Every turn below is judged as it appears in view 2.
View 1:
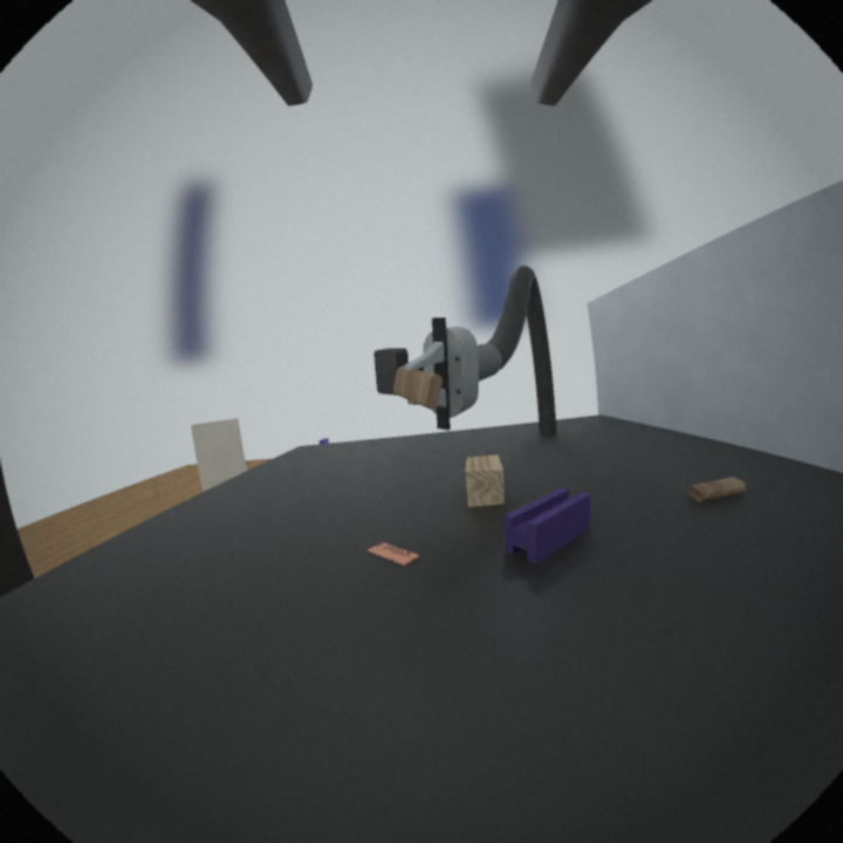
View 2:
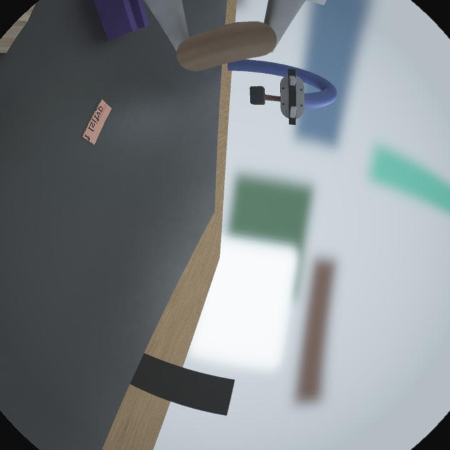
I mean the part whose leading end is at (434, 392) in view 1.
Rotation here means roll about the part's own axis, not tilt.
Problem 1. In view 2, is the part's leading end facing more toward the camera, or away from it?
Away
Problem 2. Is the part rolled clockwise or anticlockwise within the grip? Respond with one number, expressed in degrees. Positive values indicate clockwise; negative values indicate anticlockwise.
-17
